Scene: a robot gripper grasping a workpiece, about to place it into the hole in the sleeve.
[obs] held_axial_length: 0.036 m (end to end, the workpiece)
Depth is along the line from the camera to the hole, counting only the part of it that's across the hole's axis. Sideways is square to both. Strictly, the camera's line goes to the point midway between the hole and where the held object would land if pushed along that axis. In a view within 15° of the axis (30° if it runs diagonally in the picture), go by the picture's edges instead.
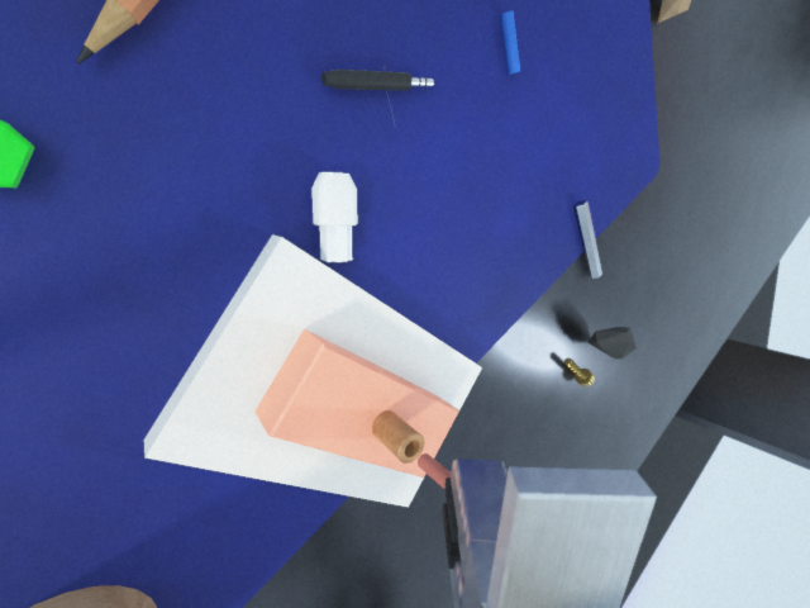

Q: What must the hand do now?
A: Swing the workpiece's tail end 6° toward the viewer, pivoting on its leading end. Then guide it straight in.
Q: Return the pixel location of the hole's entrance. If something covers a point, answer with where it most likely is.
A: (412,448)
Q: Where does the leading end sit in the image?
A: (421,458)
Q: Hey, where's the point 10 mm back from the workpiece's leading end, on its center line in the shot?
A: (440,474)
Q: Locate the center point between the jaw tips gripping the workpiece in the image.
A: (472,496)
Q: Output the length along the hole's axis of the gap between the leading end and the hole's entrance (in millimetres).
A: 6.7 mm
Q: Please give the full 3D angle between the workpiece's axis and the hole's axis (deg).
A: 7°
